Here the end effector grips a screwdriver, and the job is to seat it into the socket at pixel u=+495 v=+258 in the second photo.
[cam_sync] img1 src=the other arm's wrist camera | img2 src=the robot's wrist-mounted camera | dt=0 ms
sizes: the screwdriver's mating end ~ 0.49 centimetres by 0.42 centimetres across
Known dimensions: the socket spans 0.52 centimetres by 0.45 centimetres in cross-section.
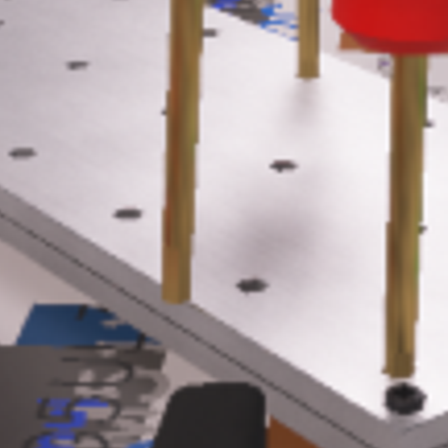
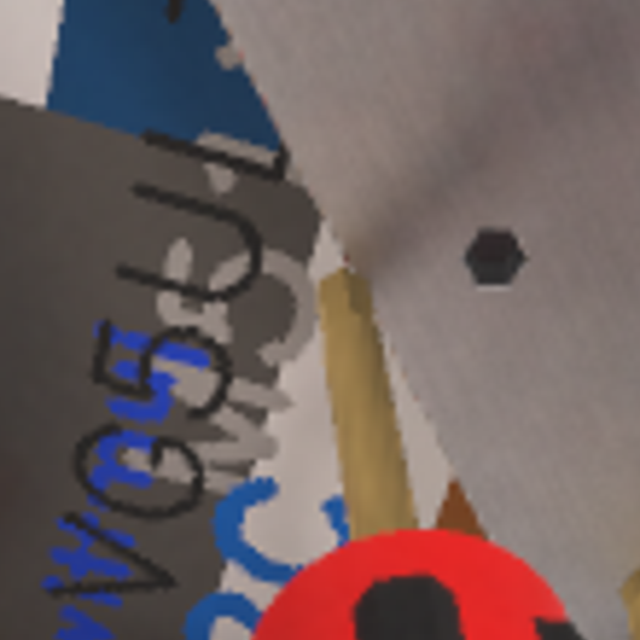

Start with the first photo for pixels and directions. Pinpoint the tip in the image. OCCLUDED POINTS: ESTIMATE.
x=175, y=299
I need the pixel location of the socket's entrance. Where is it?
x=252, y=285
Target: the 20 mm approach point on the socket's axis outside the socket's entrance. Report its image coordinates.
x=250, y=170
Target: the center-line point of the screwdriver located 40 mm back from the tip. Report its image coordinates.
x=185, y=55
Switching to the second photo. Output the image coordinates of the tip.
x=342, y=293
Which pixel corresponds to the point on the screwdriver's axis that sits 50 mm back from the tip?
x=396, y=602
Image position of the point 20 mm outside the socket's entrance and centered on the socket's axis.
x=509, y=361
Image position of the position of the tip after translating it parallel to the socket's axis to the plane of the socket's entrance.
x=342, y=292
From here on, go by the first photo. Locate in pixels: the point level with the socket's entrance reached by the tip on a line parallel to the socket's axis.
x=175, y=300
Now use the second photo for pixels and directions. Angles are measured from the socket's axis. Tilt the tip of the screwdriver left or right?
Right
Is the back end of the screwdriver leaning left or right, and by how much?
Right, 4°
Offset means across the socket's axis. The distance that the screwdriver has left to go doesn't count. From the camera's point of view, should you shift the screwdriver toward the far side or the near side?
The near side
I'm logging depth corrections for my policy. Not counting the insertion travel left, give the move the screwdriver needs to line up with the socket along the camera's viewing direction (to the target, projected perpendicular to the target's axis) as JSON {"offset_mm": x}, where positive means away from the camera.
{"offset_mm": -1.7}
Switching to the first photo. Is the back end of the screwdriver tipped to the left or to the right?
right
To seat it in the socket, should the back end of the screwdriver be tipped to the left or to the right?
left
